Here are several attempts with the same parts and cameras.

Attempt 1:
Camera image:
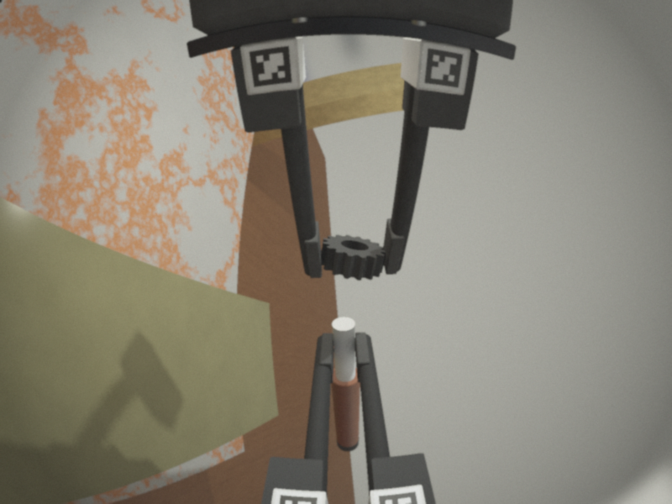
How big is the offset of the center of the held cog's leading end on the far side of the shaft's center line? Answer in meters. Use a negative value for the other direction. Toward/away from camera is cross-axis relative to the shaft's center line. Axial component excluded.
0.011

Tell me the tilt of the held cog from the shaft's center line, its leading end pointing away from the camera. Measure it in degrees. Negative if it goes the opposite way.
-1

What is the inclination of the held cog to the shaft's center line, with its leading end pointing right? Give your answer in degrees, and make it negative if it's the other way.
-11

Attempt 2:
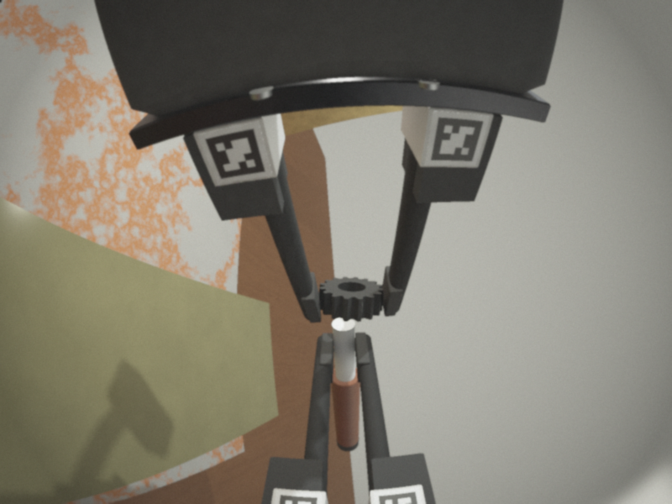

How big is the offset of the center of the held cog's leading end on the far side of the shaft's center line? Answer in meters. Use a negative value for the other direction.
0.000

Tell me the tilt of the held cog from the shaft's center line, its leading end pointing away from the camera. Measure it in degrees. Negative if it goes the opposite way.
-9

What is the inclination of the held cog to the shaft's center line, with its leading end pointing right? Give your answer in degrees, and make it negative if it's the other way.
-4

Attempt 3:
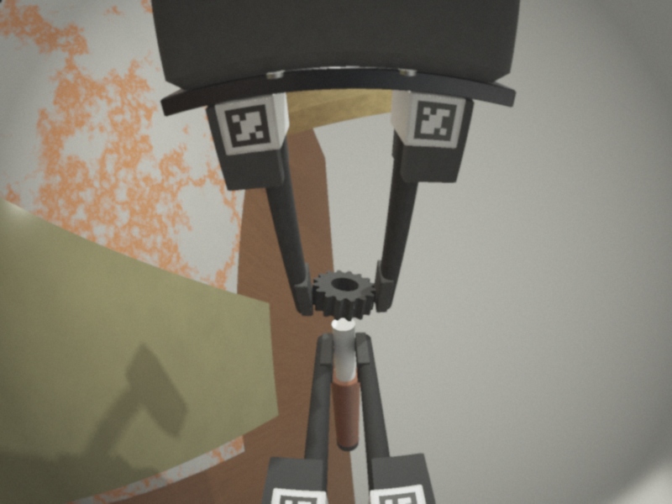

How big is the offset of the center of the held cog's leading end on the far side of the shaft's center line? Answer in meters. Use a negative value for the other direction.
0.004

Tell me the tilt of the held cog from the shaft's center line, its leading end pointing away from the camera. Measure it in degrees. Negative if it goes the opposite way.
0

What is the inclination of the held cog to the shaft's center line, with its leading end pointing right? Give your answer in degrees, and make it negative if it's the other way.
-8

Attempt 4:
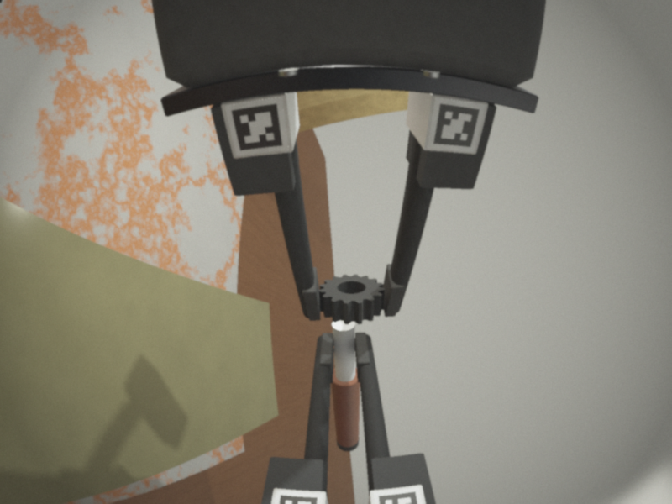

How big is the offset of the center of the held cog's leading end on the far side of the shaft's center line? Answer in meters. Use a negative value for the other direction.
0.000

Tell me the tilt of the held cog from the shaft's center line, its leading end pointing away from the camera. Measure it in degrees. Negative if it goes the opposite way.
-3

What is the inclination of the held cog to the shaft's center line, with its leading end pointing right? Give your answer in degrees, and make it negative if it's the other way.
-1

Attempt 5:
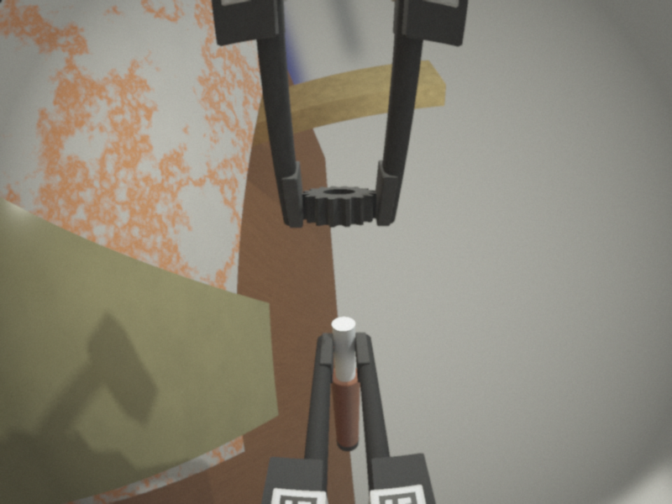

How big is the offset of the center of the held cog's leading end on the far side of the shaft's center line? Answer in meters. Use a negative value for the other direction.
0.002

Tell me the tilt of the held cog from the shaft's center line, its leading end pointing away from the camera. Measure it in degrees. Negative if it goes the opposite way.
2

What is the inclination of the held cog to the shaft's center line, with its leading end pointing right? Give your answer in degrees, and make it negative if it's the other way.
-1

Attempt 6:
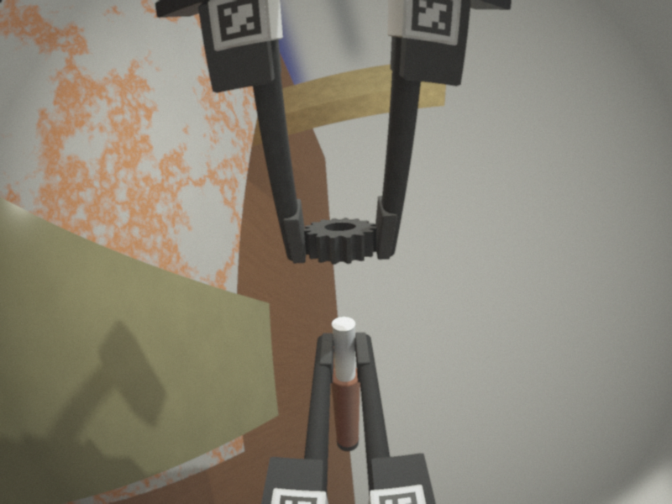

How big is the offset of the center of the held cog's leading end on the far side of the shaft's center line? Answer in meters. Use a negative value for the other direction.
0.000

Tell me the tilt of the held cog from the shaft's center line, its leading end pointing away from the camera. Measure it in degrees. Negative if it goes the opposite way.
0

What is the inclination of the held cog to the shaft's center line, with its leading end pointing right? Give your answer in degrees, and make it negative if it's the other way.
0

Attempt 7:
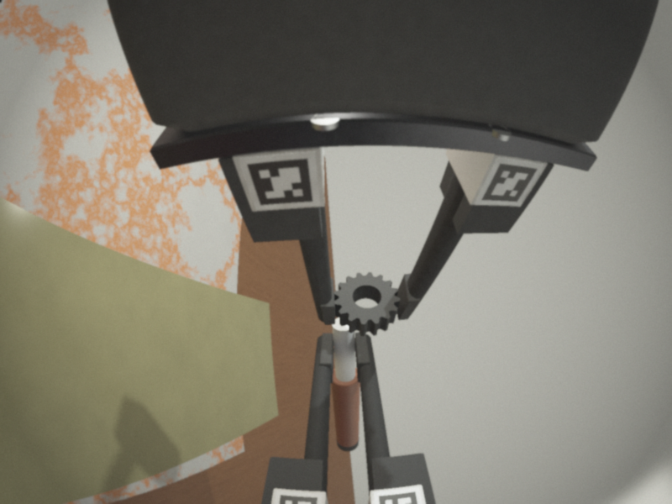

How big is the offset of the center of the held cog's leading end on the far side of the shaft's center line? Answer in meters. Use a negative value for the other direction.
0.001

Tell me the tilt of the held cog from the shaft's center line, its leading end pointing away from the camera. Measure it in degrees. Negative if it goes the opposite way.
21

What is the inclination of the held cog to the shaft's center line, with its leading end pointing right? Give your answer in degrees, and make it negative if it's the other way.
-1

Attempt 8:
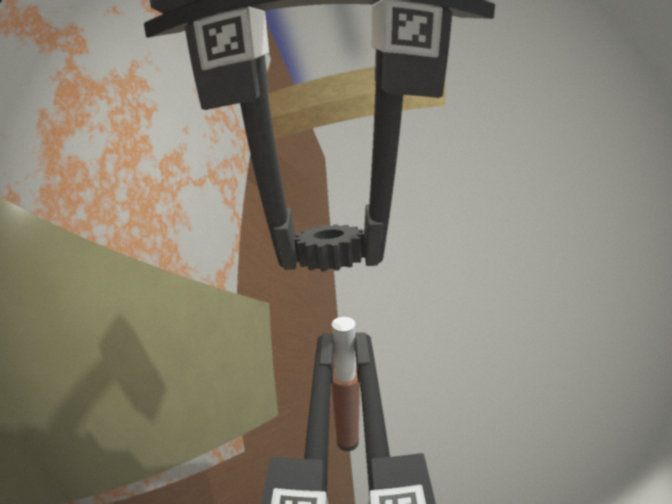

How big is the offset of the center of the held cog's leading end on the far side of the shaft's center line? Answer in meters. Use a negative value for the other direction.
0.003

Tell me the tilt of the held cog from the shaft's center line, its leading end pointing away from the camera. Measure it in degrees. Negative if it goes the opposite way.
0

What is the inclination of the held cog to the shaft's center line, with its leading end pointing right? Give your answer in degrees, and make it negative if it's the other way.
2
